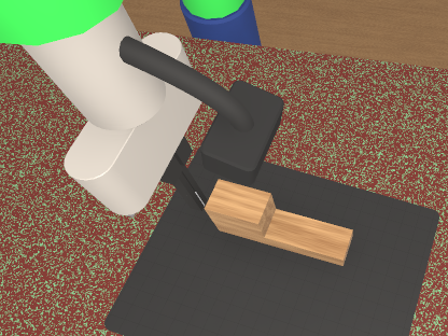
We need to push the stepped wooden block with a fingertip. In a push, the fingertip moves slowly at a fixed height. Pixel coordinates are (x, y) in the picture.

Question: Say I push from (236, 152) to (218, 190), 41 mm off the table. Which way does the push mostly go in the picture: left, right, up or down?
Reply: down

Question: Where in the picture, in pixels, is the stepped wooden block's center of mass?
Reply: (267, 221)

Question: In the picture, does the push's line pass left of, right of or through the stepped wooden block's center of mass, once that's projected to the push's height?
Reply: Left of it

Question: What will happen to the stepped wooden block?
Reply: It slides, and turns counterclockwise by about 10° (seen from above).
